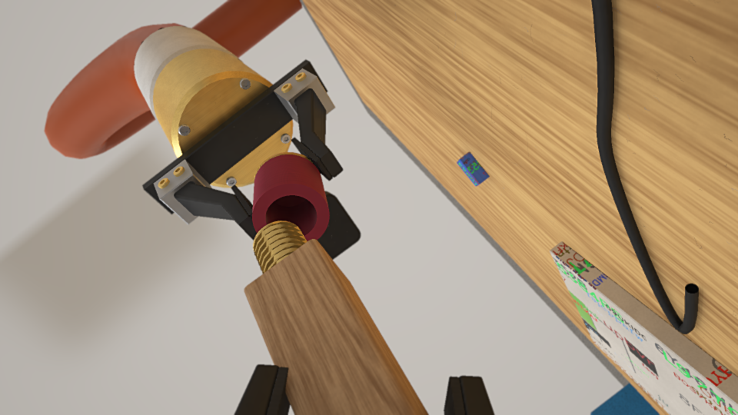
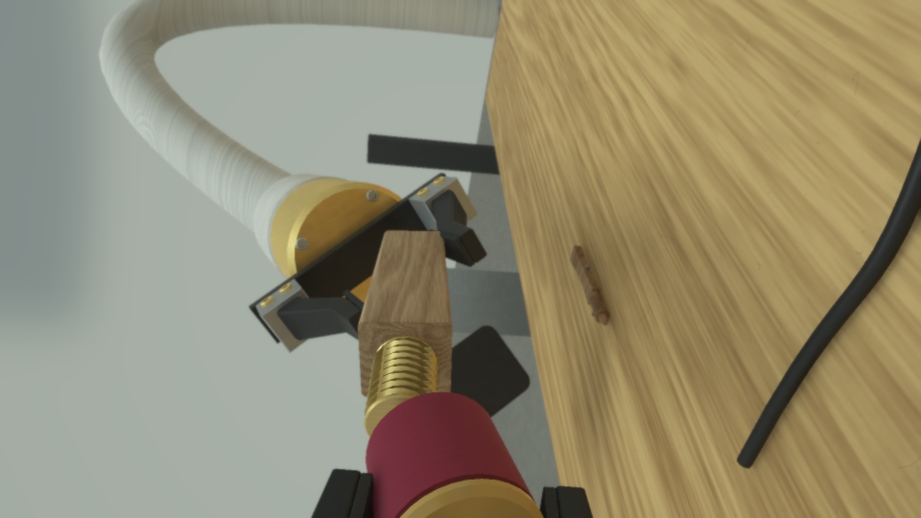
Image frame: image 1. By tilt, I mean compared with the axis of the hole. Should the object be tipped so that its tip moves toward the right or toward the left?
Its tip should move toward the right.
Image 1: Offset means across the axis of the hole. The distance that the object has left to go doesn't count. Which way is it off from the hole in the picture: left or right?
Left
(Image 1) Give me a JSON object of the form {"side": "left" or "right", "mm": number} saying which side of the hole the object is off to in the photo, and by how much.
{"side": "left", "mm": 5}
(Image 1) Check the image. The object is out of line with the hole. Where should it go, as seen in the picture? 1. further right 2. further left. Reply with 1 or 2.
1
